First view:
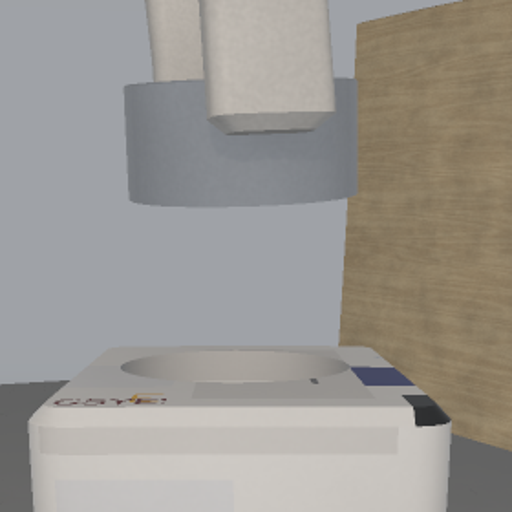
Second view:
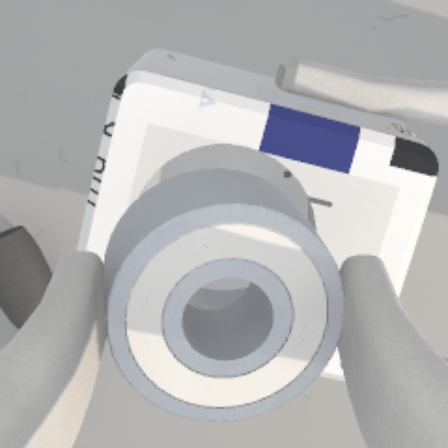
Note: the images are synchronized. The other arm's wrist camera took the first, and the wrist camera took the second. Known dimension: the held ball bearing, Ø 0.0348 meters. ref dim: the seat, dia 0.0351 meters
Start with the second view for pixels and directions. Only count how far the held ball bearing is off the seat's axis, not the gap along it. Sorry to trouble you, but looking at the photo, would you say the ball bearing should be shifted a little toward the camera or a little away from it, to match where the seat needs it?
away
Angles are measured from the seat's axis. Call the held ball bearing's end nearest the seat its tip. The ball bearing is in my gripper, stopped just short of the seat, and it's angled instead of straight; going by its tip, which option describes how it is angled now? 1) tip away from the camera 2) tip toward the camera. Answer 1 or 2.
2
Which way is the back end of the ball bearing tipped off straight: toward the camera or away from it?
The back end is tipped away from the camera.
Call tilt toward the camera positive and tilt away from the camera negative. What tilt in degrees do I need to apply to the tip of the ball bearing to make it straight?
-4°
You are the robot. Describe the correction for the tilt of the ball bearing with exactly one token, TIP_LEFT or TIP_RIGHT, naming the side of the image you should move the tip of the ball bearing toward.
TIP_RIGHT
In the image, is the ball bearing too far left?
Yes
